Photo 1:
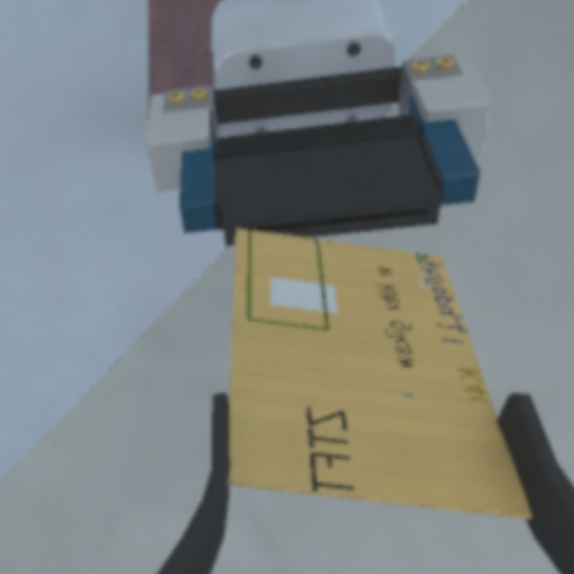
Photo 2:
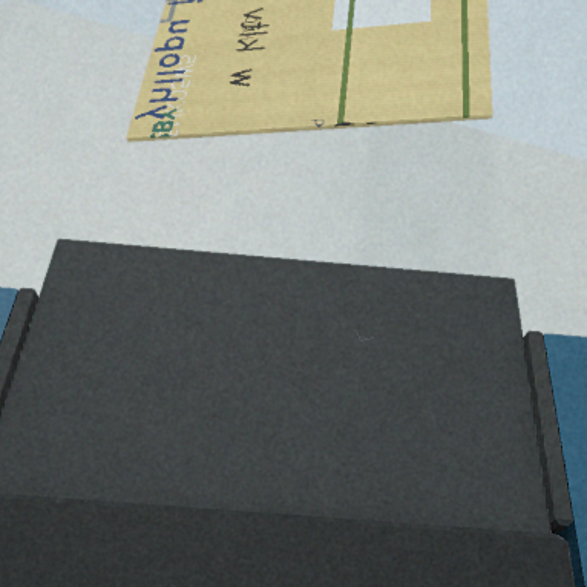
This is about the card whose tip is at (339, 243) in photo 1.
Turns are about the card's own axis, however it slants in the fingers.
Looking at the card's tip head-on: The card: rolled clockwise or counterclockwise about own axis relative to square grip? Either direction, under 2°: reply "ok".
counterclockwise
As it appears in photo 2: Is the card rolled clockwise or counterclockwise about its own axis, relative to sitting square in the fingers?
counterclockwise
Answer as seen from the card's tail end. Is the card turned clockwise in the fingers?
yes
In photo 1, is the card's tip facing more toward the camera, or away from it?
away
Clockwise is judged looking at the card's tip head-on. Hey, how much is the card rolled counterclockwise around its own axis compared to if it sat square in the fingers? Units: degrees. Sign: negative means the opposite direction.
+7
